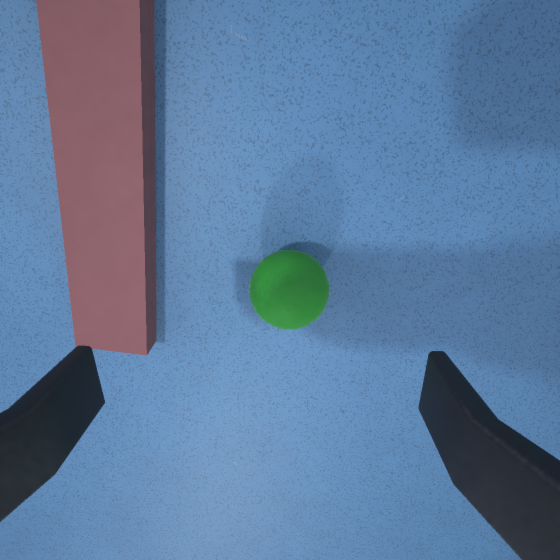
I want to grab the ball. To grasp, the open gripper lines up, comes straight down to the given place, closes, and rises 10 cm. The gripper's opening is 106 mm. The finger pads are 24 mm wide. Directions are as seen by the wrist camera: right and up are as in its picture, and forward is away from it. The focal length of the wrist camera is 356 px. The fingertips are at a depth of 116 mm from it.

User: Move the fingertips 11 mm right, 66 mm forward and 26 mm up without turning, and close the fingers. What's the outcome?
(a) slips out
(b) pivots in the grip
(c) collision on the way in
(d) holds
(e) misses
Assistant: d

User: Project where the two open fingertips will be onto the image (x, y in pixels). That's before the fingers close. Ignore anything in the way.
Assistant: (185, 291) and (392, 293)

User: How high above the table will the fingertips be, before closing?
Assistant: 25 mm
